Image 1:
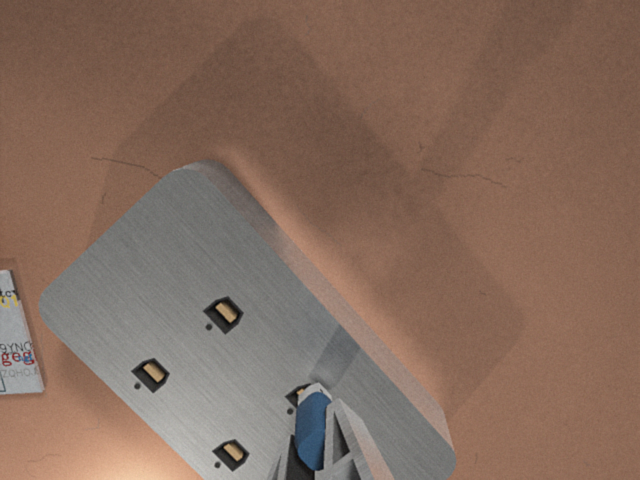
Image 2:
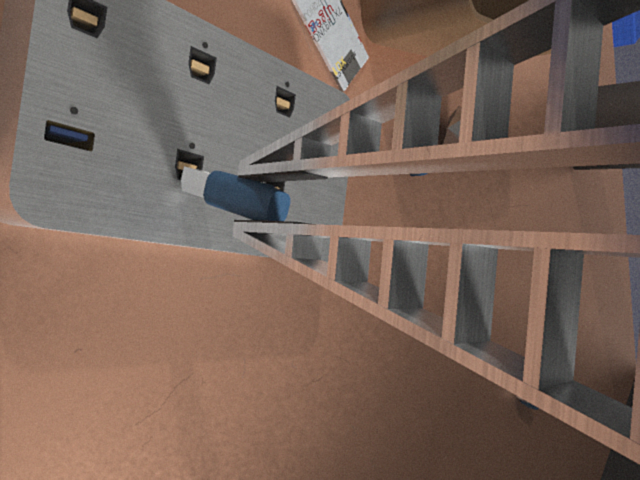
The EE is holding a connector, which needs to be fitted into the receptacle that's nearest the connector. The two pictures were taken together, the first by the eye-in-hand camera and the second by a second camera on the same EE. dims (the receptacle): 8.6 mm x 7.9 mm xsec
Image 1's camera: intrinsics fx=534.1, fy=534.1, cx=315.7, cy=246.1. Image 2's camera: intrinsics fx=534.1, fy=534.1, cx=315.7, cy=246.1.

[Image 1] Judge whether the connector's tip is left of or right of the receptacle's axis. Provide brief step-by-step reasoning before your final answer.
Leading end at (316, 396), receptacle at (306, 399)
Gap along the axis ≈ 2.5 mm
Pushed straight in, it lands at (316, 392)
Its miss has a component of 9.5 px right
Scale that way ≈ 3.23 px/mm
Offset = 9.5 / 3.23 = 2.9 mm
Answer: right
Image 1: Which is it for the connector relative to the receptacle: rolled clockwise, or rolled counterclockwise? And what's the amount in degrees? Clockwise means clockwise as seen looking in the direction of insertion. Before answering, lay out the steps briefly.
Across its leading end, its midline runs from (307, 404) to (325, 388)
Matched to the receptacle, that would run from (307, 404) to (325, 389)
So it's rolled about 2° counterclockwise
Answer: 2° counterclockwise
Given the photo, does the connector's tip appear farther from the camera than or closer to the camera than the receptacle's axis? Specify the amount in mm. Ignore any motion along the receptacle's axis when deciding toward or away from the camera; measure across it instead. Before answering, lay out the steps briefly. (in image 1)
Image 1: leading end at (316, 396), receptacle at (306, 399)
Image 2: leading end at (191, 180), receptacle at (189, 167)
Let g be the gap along the axis, d the offset away from image 1's camera, and s the offset to the right in image 1
s ≈ 2.9 mm
In image 1 it looks -1.3 mm out along the axis: 0.53 g + 0.85 d - 0.01 s = -1.3
In image 2 it looks 0.3 mm out along the axis: 0.57 g - 0.36 d - 0.74 s = 0.3
Solving: g = 2.4 mm, d = -3.0 mm
Answer: 3.0 mm closer
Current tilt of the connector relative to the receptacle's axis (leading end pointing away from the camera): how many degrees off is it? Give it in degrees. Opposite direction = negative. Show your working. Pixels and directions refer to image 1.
If it were straight, the connector would be seen about 32° from end-on
It's seen about 19° from end-on
Its tail end leans 32 - 19 = 13° closer to the camera, so its leading end points farther from the camera
Answer: 13
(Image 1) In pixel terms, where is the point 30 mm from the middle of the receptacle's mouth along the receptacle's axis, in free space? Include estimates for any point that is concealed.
(295, 462)
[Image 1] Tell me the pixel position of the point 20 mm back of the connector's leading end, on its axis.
(317, 422)
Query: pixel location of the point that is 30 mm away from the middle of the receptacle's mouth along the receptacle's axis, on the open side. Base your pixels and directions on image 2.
(252, 163)
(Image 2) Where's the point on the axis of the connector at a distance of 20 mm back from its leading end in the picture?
(235, 194)
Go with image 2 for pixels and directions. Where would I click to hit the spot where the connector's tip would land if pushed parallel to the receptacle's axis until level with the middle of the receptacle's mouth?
(186, 180)
